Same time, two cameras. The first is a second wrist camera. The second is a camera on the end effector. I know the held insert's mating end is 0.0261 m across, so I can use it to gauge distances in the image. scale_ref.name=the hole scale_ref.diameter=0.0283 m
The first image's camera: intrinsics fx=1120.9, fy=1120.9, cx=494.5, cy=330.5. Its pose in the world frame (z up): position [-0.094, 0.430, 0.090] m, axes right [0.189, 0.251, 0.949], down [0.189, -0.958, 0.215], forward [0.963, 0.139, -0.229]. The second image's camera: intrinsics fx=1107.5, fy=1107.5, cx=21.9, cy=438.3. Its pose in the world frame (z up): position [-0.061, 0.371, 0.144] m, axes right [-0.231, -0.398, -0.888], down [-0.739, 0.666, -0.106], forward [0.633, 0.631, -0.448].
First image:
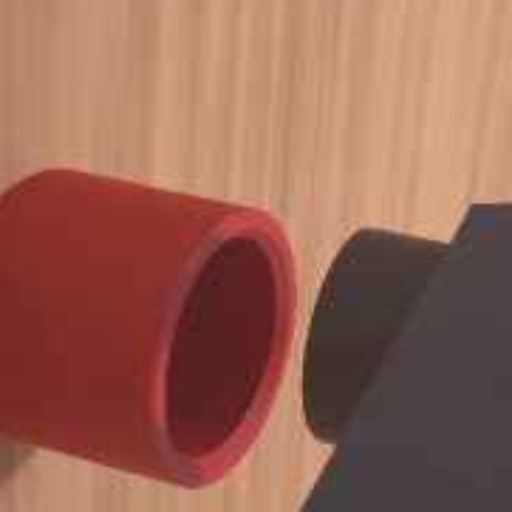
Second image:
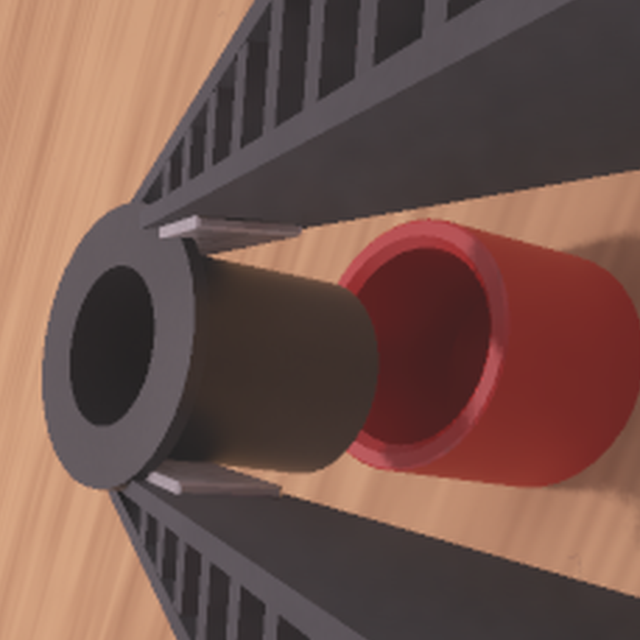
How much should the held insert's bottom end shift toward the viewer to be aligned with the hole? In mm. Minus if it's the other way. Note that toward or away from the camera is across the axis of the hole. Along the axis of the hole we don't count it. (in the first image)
-4.7
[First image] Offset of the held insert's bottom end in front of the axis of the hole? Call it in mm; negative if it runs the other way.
4.7
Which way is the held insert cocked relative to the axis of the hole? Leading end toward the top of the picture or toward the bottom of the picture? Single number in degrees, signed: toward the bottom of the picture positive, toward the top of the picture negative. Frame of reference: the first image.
0
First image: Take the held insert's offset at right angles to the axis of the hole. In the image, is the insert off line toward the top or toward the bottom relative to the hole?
Toward the top
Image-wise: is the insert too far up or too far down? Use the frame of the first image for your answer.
Too far up
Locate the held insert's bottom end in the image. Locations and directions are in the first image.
(350, 335)
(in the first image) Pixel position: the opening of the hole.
(233, 349)
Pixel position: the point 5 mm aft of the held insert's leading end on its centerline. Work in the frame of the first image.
(390, 344)
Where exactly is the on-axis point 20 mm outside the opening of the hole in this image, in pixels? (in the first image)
(380, 385)
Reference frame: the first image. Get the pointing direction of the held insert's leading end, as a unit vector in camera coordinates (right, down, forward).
[-0.95, -0.21, 0.23]
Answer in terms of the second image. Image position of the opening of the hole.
(400, 344)
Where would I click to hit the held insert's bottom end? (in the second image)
(307, 377)
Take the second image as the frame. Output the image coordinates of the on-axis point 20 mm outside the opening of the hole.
(290, 323)
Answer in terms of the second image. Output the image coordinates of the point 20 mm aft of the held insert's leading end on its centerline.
(184, 358)
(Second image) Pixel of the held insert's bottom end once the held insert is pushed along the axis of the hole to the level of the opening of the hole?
(396, 393)
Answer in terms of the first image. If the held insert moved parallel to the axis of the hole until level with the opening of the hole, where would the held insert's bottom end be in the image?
(226, 306)
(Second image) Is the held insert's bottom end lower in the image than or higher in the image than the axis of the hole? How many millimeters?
6.8 mm lower
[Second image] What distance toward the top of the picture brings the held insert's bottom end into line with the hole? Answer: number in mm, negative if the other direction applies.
6.8
